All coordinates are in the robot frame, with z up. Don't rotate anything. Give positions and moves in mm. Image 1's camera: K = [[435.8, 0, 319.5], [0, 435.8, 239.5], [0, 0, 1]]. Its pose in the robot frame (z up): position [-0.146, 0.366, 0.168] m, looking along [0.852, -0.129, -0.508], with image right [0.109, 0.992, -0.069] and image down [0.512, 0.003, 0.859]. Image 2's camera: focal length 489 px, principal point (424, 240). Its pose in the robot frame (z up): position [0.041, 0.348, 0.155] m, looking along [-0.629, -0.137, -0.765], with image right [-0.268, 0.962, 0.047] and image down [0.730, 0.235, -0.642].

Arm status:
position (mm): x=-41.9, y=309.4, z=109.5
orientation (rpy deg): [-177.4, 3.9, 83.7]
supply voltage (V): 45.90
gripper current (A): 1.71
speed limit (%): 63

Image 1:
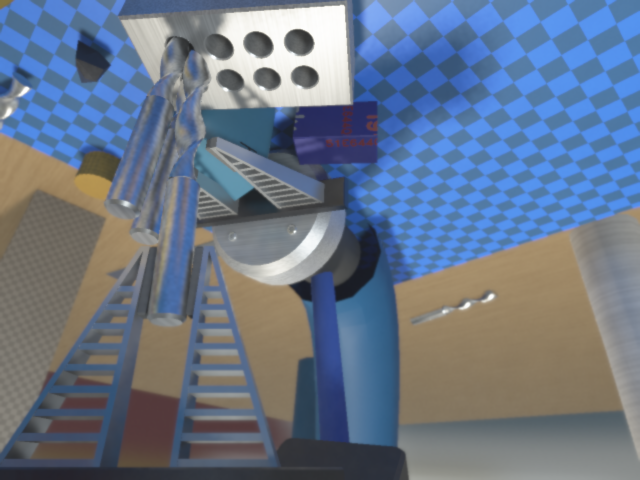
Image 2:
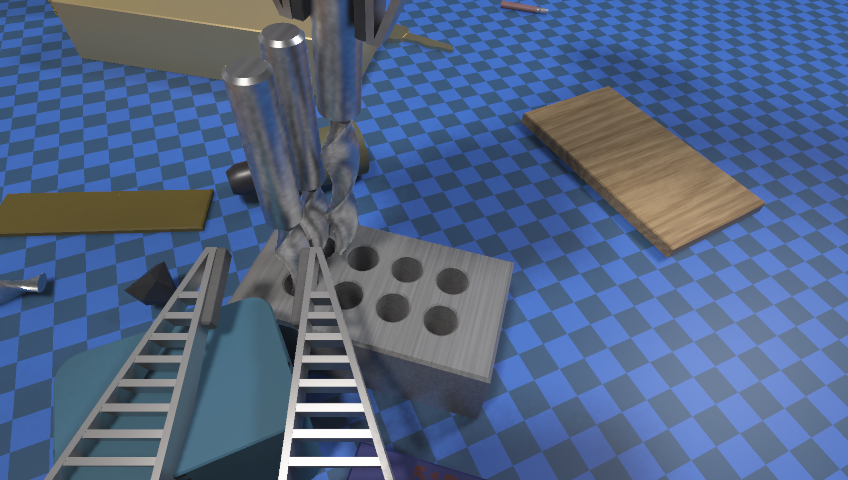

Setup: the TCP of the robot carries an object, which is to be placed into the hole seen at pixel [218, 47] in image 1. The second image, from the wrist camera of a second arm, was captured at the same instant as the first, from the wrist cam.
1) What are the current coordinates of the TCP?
x=-41.9, y=309.4, z=109.5
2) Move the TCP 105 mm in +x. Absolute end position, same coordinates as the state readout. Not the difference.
x=63.1, y=309.4, z=109.5
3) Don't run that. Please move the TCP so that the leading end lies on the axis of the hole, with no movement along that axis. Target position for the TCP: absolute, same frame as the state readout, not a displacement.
x=-42.6, y=315.8, z=109.5
